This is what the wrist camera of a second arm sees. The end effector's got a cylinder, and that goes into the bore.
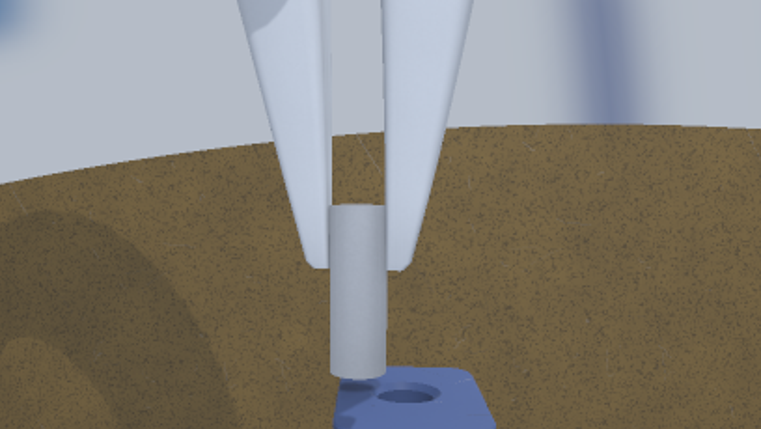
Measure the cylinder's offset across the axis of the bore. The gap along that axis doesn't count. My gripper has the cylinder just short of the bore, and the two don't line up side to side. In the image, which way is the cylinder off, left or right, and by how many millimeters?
Left, 11 mm
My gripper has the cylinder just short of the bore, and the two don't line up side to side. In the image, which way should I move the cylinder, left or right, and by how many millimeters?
Right, 11 mm
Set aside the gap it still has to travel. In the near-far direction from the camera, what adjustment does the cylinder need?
Move it nearer the camera.
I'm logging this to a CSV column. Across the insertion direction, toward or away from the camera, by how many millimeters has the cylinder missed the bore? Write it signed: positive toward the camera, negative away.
-3
